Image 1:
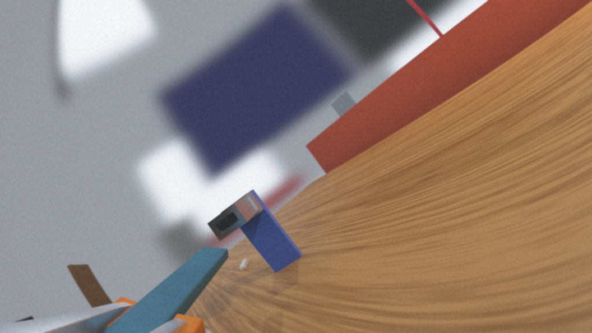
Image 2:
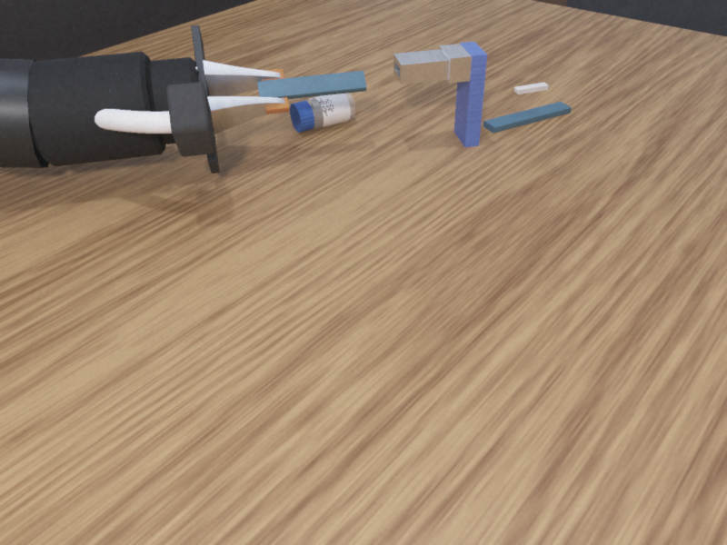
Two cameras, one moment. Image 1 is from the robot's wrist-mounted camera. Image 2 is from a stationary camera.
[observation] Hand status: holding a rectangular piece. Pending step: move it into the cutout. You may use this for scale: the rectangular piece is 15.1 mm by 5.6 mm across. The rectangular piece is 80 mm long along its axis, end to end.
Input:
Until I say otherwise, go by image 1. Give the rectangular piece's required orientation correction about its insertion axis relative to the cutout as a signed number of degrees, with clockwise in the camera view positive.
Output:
-36°
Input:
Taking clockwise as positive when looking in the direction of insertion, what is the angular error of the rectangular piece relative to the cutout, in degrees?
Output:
36°
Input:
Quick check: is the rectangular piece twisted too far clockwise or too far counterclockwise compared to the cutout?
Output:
clockwise
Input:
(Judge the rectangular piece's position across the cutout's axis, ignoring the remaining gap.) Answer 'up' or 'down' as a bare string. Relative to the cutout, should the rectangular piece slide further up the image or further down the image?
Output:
up
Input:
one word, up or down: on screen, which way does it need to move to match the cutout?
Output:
up
